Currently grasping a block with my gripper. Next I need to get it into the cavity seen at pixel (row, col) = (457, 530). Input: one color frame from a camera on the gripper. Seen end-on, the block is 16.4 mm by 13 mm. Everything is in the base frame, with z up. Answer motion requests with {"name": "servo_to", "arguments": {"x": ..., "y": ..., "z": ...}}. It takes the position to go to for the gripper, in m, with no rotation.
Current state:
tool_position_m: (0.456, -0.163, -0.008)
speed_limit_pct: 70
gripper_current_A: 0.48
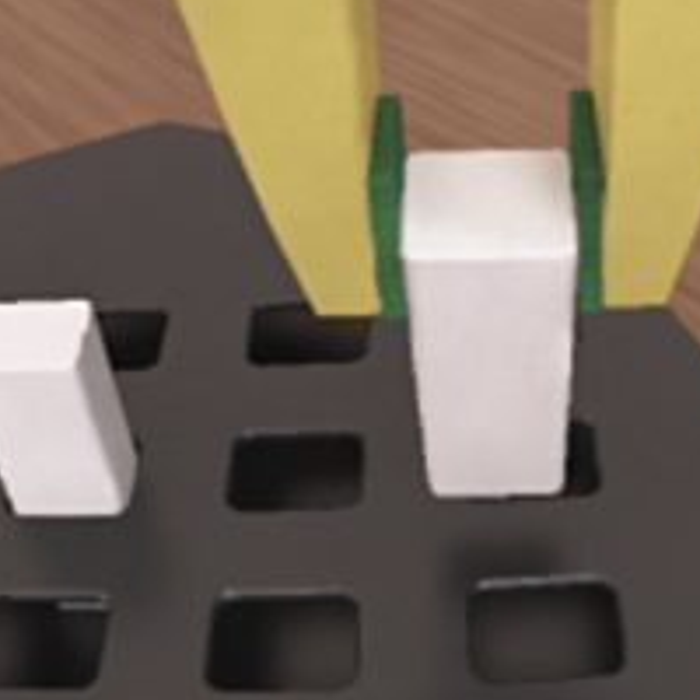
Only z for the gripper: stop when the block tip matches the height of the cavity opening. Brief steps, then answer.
Now at (0.456, -0.163, -0.008)
Move by (0.000, 0.000, -0.012)
x: 0.456 + 0.000 = 0.456
y: -0.163 + 0.000 = -0.163
z: -0.008 - 0.012 = -0.020
So: {"name": "servo_to", "arguments": {"x": 0.456, "y": -0.163, "z": -0.020}}
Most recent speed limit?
70%
